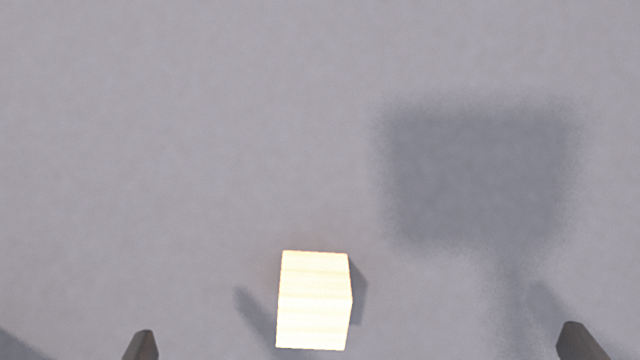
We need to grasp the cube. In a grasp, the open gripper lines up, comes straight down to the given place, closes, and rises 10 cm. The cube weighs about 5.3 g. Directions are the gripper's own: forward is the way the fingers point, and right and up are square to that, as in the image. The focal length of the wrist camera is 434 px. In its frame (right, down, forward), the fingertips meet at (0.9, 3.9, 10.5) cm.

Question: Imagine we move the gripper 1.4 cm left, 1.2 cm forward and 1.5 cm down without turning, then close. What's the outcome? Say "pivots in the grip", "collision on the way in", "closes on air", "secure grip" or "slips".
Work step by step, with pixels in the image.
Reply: Open fingertips: (131, 345) and (476, 338)
Their height above the table: 2.7 cm
Way in: clear.
Between the pads: nothing. They close 0.6 cm short of it.
Answer: closes on air
